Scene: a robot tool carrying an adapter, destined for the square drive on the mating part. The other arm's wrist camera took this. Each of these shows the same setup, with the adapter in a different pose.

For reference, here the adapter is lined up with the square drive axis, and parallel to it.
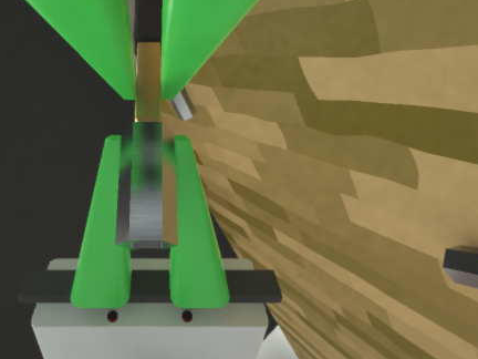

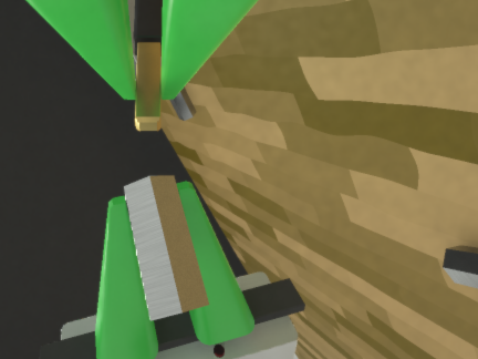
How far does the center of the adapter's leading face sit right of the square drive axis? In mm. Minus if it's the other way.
0
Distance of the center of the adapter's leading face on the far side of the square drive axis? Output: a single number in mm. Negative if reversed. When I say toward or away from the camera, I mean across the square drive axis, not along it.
2
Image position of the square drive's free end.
(148, 126)
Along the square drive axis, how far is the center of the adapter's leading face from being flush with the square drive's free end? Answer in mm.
22 mm

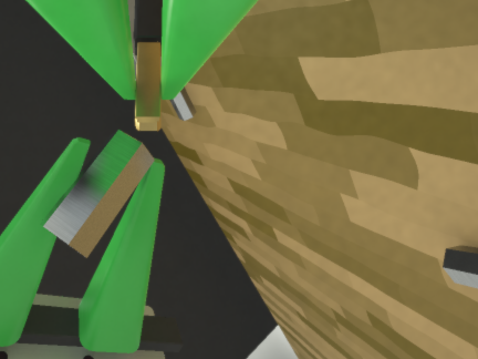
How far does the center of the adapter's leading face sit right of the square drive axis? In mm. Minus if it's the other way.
-6
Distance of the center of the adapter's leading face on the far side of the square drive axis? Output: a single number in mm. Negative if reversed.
3
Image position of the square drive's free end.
(148, 126)
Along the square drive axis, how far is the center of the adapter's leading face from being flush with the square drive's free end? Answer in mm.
7 mm

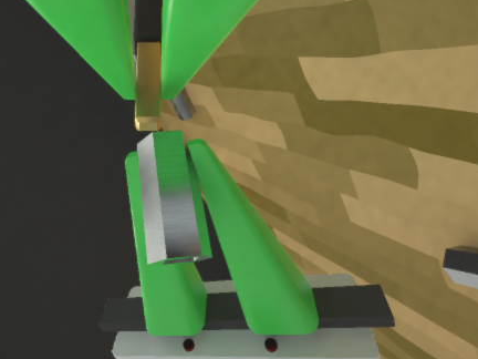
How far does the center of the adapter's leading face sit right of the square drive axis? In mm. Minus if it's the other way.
6
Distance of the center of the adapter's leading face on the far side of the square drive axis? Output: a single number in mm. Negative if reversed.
-3
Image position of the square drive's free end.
(148, 126)
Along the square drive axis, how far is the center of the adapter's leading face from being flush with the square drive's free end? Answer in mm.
7 mm

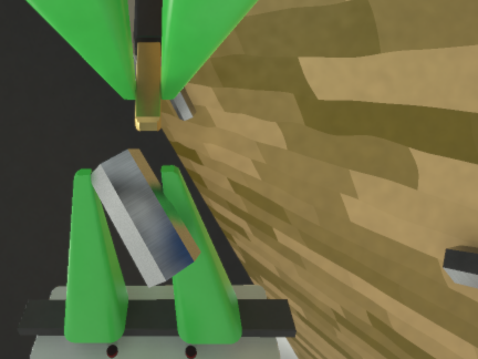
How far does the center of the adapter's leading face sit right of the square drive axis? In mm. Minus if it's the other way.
-12
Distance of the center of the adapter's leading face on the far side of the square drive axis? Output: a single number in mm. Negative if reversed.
-2
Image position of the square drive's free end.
(148, 126)
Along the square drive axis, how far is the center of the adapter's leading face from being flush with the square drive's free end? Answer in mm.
15 mm

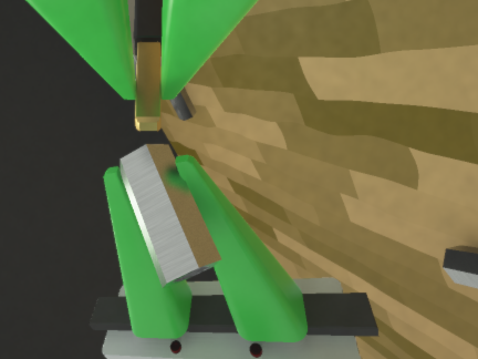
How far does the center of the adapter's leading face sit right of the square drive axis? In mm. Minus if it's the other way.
-1
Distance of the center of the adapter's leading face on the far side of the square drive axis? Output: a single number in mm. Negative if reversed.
-3
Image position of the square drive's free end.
(148, 126)
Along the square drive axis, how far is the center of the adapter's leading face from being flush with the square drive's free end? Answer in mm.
14 mm

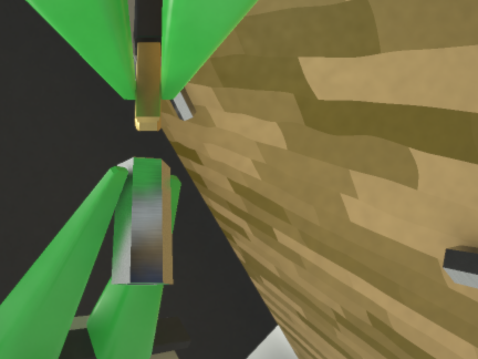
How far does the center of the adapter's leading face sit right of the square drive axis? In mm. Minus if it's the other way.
-1
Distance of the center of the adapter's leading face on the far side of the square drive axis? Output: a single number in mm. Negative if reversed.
6
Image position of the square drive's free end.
(148, 126)
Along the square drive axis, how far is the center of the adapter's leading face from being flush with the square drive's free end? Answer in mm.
13 mm

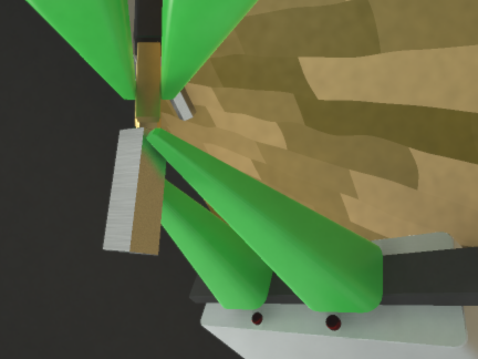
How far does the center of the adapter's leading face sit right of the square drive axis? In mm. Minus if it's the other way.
-1
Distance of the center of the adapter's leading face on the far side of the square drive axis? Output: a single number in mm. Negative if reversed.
-1
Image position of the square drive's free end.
(148, 126)
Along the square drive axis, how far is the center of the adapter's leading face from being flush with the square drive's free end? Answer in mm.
4 mm
